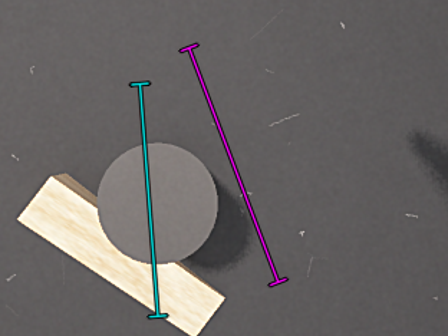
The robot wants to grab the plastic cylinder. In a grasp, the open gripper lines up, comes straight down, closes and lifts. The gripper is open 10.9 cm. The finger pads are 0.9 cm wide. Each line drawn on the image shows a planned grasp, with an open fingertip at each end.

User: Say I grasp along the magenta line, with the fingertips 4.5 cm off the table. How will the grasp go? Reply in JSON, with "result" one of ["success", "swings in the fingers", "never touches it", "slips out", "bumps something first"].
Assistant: {"result": "never touches it"}
